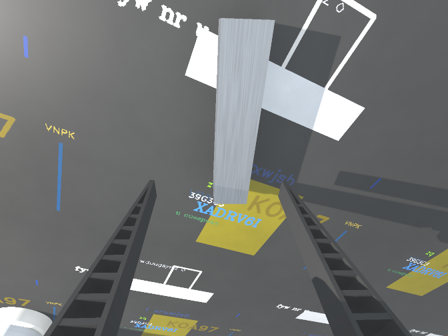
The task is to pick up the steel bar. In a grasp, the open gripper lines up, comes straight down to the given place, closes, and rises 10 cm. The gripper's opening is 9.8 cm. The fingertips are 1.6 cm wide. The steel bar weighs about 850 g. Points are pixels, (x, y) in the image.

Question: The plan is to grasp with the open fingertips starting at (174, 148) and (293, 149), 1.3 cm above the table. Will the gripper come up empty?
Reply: No
